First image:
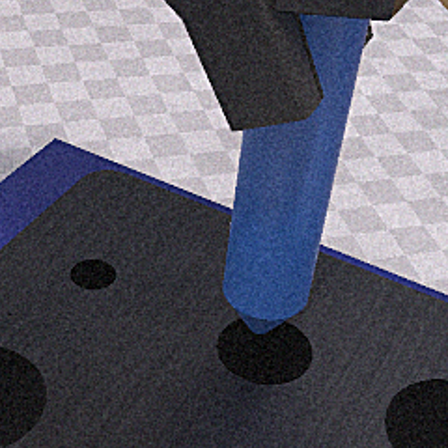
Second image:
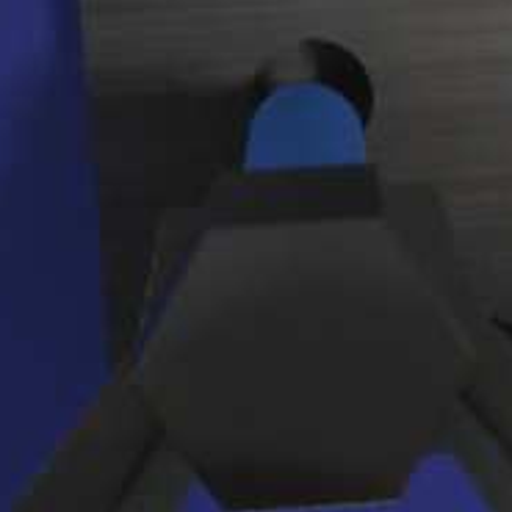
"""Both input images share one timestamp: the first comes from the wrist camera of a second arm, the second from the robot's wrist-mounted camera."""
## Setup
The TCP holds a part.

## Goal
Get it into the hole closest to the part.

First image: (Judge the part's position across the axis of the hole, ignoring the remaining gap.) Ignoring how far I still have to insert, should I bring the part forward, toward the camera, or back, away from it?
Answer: I should bring it forward.
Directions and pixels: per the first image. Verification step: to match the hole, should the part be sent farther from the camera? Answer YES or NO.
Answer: NO
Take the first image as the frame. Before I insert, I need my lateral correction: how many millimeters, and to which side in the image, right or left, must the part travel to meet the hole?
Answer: 1.8 mm, right
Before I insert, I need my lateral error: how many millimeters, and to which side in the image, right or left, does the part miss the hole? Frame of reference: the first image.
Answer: 1.8 mm, left
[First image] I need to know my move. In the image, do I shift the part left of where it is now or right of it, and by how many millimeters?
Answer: Right of it, 1.8 mm
